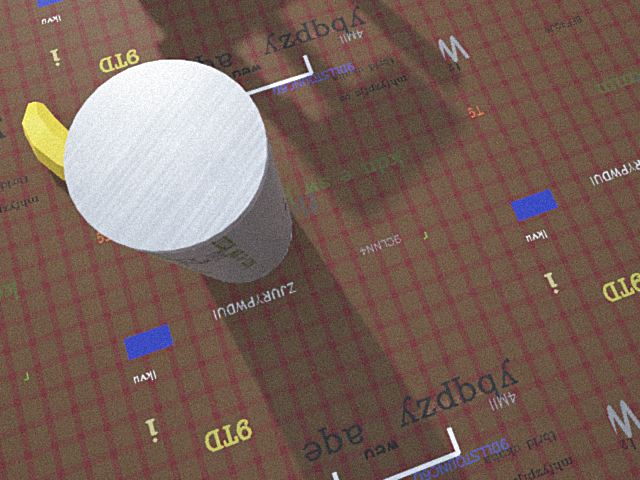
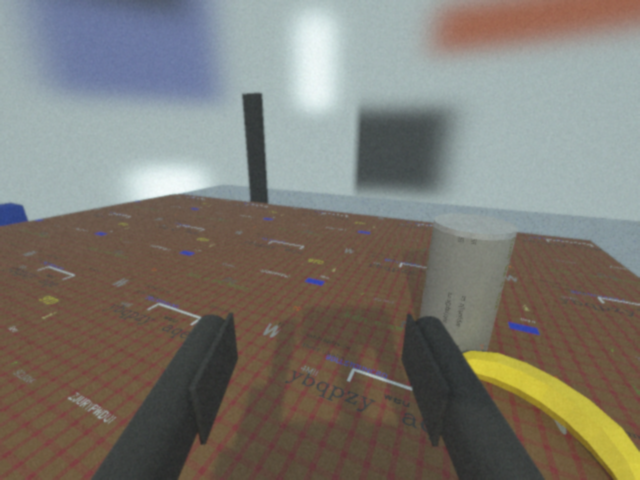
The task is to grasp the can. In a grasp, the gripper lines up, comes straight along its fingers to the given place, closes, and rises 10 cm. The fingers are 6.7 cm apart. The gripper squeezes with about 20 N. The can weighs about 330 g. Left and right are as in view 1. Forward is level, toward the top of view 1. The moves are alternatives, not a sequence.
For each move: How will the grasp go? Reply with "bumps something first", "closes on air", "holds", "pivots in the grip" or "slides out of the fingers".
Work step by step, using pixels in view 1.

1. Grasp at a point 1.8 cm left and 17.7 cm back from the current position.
Open fingertips: [29, 147] and [181, 25]
Their height above the table: 11.7 cm
Way in: clear.
Between the pads: nothing. They close 0.3 cm short of it.
Answer: closes on air

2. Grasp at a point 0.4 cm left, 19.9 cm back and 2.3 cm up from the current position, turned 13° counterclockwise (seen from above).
Open fingertips: [32, 207] and [180, 24]
Their height above the table: 14.0 cm
Way in: clear.
Between the pads: nothing. They close 0.7 cm to the side of it.
Answer: closes on air
